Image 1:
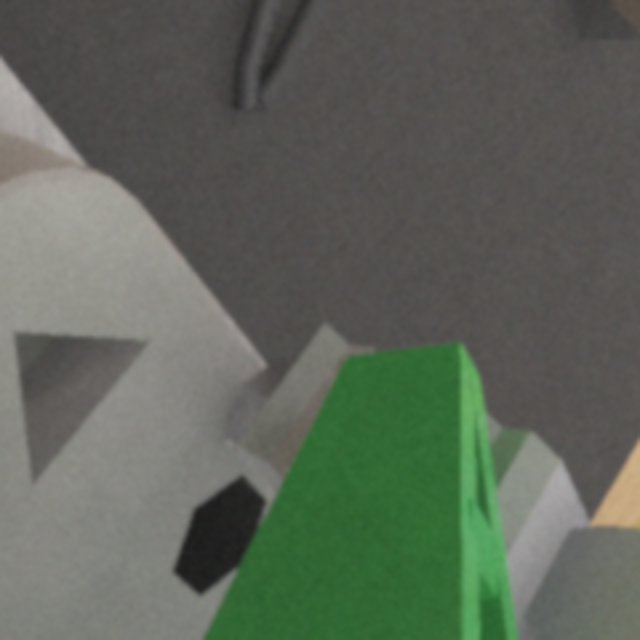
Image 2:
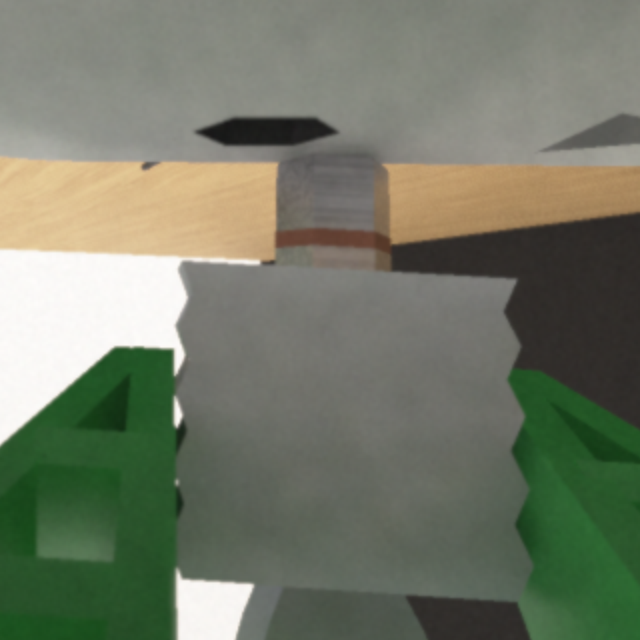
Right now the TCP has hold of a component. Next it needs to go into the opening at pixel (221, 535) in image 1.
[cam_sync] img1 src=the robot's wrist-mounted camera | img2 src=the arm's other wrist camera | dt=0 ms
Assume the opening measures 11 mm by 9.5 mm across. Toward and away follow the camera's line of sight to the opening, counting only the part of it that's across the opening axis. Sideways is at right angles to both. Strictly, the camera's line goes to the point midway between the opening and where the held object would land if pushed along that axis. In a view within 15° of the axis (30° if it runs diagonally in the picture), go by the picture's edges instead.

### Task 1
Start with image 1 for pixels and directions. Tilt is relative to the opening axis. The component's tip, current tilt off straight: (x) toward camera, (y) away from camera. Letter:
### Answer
x
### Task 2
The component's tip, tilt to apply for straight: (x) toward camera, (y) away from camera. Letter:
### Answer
y
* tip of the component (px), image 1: x=261, y=408
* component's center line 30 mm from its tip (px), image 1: x=548, y=586
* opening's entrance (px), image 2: x=266, y=132
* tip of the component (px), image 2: x=332, y=164
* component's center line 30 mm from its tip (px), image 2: x=333, y=556
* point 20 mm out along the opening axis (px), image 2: x=275, y=420
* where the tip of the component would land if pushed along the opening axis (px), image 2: x=332, y=158
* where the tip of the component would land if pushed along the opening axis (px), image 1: x=257, y=405
